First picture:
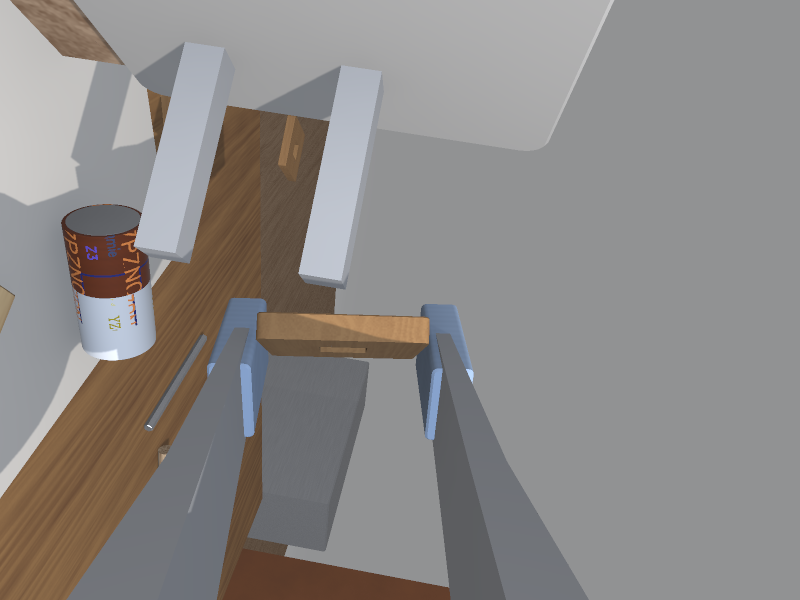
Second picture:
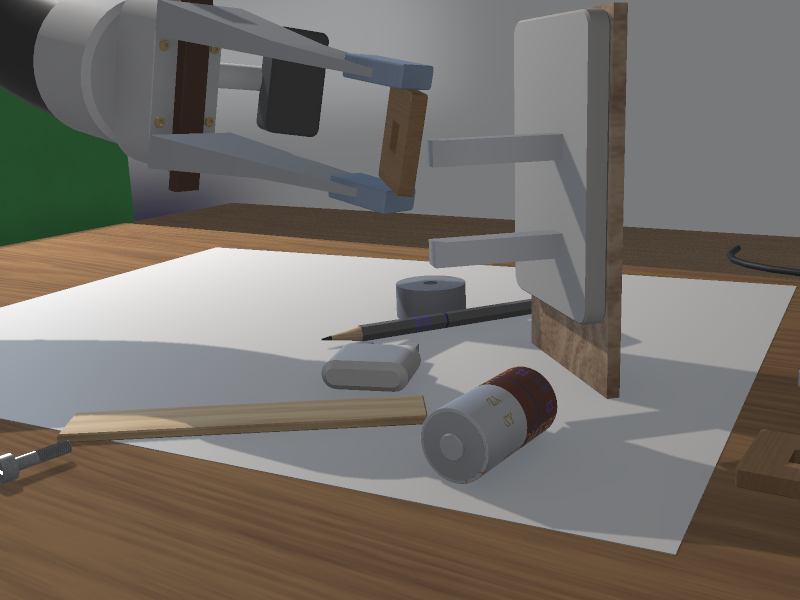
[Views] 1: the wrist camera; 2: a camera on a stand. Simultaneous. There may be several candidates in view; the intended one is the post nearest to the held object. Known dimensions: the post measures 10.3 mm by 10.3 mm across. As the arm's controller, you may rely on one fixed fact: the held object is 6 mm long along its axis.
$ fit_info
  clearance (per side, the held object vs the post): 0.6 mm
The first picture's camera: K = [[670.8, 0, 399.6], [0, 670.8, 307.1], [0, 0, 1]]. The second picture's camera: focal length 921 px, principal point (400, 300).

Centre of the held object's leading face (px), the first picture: (343, 326)
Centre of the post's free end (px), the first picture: (322, 281)
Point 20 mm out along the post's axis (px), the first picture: (306, 362)
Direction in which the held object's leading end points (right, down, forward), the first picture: [0.02, -0.99, 0.17]
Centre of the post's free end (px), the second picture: (429, 153)
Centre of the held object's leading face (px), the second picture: (409, 138)
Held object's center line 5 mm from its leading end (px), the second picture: (396, 137)
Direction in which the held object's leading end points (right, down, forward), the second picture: [0.97, 0.06, 0.25]
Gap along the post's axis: 0.009 m
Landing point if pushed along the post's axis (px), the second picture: (432, 137)
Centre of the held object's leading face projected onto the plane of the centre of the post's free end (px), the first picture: (350, 290)

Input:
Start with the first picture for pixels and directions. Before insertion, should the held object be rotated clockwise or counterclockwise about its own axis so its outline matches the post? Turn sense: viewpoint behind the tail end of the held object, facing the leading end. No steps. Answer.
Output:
Counterclockwise

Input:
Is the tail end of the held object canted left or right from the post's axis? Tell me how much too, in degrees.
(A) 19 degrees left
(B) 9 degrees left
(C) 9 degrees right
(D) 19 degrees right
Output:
C

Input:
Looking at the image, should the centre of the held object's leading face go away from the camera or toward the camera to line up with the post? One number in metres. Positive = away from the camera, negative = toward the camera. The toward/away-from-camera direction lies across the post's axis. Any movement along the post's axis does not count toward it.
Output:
-0.004

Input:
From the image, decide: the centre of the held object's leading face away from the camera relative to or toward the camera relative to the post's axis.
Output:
Away

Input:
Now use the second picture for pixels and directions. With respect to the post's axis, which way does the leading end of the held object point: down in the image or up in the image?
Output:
Down

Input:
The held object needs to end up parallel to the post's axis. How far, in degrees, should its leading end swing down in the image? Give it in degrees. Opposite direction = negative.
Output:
-9
